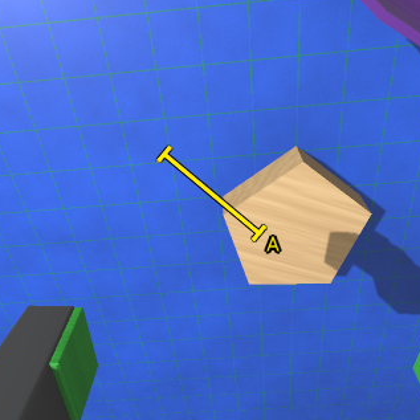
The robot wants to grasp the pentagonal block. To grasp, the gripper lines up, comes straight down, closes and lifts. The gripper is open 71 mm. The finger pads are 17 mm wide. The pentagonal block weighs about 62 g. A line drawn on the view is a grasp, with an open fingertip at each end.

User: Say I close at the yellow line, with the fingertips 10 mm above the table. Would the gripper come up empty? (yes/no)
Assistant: yes
